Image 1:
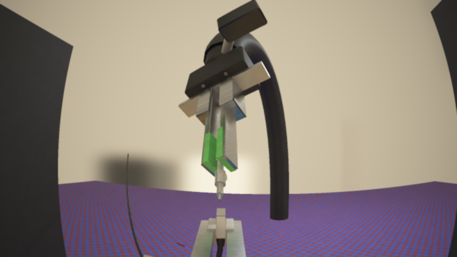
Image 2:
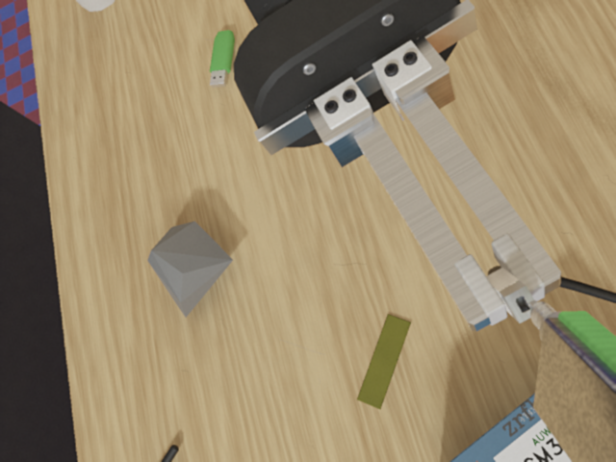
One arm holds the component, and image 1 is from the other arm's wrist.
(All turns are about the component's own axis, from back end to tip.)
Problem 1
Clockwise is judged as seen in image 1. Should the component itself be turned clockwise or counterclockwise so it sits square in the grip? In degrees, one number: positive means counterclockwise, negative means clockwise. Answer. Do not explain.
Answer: 23.8
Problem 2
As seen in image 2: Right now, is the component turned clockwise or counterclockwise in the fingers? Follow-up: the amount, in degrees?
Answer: counterclockwise, 23.8°
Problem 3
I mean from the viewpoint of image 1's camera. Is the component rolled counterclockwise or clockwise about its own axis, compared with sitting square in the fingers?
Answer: clockwise
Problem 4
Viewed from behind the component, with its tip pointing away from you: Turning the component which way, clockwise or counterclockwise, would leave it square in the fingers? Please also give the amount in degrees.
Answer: clockwise, 23.8°
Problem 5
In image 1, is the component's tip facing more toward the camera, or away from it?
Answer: toward
